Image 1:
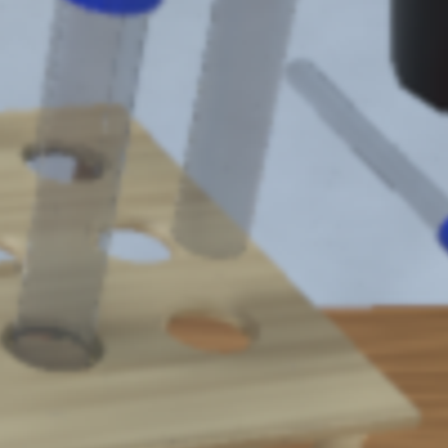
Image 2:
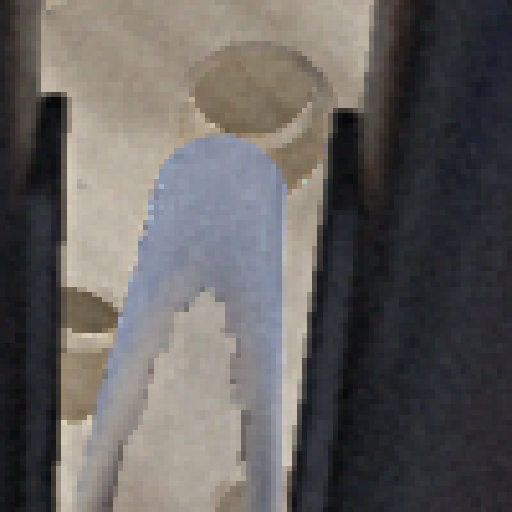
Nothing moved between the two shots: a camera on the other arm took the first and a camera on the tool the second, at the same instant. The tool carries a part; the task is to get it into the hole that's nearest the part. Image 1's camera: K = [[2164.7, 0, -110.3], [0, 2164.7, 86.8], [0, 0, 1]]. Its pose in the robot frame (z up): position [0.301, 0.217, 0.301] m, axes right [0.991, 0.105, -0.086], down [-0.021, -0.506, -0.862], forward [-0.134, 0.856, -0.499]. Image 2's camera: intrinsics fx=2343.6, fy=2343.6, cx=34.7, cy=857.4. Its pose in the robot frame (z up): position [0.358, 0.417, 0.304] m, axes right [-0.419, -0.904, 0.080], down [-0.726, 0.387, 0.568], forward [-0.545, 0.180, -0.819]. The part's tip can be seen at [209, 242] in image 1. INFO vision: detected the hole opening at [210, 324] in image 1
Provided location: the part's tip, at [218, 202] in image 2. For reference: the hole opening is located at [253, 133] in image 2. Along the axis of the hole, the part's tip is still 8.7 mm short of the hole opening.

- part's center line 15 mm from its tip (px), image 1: [232, 120]
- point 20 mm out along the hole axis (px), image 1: [241, 166]
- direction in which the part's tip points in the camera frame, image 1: [-0.11, 0.90, 0.42]
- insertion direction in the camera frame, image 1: [-0.11, 0.89, 0.44]
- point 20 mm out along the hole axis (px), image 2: [254, 198]
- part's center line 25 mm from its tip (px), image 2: [204, 309]
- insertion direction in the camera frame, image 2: [0.08, -0.46, 0.88]
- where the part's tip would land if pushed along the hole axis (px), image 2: [220, 174]
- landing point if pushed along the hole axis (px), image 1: [195, 309]
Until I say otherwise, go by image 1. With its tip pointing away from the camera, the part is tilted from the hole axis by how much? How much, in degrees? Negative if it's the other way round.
-1
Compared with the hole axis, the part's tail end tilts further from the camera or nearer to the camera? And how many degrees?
further, 1°
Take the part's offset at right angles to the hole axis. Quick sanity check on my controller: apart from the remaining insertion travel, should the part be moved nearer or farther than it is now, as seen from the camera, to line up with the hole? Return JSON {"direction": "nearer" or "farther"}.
{"direction": "nearer"}
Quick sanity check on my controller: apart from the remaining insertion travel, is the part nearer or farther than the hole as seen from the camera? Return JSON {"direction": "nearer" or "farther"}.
{"direction": "farther"}
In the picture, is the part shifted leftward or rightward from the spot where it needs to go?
It's shifted leftward.
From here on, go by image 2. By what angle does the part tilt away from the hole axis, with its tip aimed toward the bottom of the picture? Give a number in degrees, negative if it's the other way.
-1
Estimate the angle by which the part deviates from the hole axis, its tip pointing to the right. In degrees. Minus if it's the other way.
1
